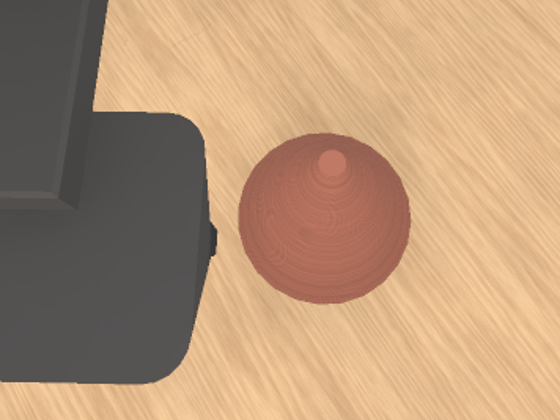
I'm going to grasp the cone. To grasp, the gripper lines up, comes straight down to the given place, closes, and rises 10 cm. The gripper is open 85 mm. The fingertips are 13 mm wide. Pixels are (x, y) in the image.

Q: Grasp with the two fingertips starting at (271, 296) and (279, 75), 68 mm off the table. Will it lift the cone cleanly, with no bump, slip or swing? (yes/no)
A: no
